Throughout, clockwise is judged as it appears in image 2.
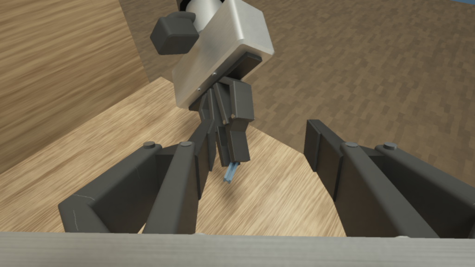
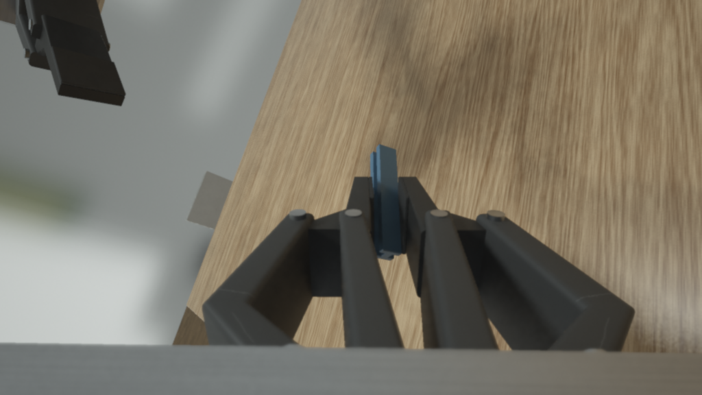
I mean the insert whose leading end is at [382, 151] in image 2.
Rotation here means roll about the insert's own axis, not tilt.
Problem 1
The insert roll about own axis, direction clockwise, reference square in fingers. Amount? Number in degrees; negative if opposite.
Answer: +27
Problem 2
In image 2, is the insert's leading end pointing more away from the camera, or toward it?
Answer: away
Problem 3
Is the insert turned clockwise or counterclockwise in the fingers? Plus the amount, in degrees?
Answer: clockwise, 27°
